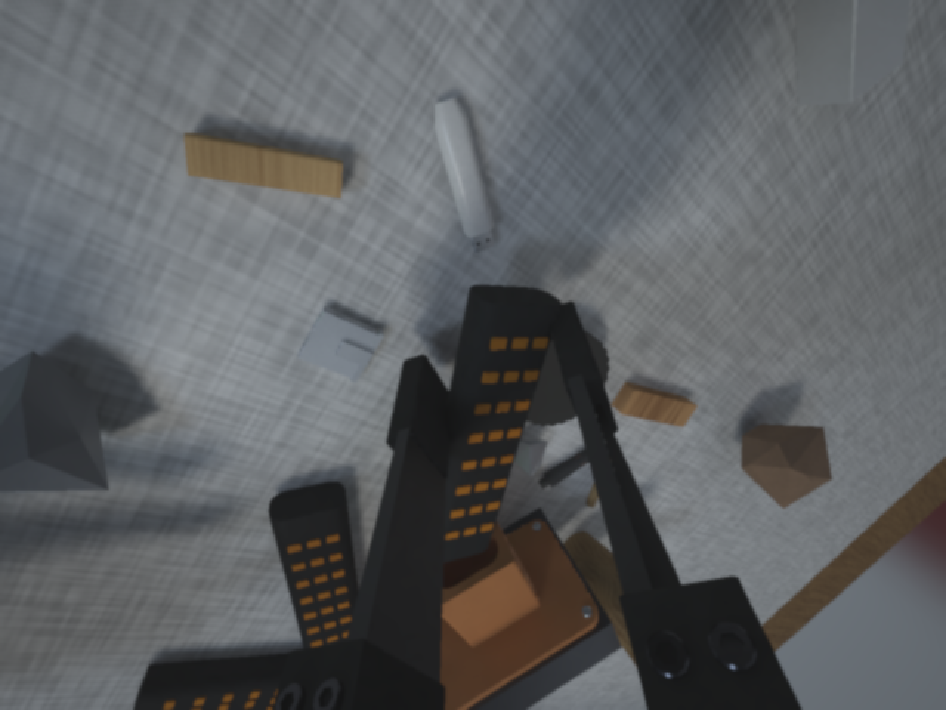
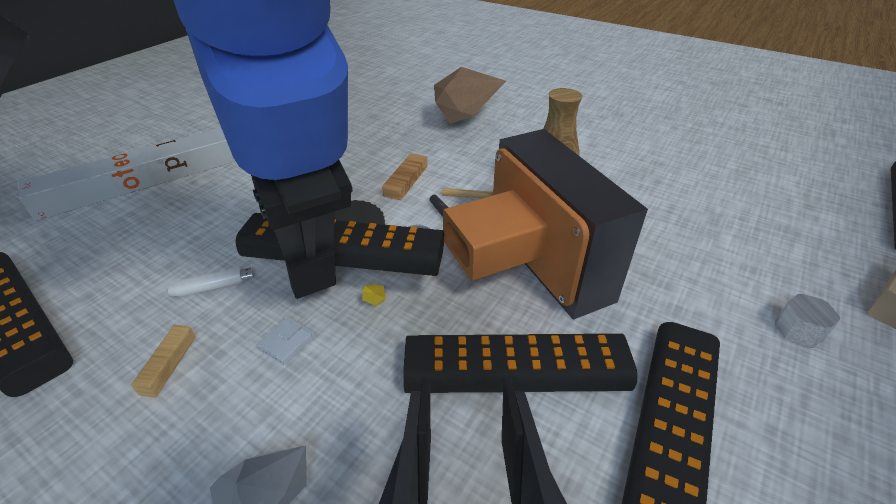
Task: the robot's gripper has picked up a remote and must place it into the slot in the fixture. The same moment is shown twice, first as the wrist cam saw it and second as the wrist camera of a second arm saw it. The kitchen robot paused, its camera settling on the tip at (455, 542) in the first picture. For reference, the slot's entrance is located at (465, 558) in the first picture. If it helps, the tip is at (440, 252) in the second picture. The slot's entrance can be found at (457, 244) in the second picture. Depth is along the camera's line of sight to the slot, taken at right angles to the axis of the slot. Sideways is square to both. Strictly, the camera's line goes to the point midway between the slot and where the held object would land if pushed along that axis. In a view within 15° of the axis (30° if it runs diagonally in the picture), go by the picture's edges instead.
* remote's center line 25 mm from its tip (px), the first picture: (465, 500)
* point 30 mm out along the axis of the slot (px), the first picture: (438, 523)
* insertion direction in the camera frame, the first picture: [0.34, 0.75, 0.56]
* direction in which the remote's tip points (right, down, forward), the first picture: [-0.19, 0.88, 0.44]
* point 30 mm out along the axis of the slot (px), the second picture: (408, 259)
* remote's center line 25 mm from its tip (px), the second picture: (397, 248)
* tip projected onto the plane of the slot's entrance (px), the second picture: (457, 247)
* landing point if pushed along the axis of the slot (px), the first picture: (463, 553)
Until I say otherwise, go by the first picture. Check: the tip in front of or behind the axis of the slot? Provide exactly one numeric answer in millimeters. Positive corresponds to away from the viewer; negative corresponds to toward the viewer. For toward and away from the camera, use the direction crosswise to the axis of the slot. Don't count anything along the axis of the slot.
2.3
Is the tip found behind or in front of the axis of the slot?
behind
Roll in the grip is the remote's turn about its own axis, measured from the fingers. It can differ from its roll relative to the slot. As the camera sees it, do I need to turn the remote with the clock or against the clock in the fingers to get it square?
with
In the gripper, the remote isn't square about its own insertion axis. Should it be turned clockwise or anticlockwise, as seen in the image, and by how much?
clockwise, 29°
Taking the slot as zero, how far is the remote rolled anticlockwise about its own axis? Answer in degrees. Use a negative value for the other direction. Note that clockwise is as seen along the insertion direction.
3
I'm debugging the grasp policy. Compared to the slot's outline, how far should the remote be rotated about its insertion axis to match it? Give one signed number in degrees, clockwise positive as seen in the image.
3°
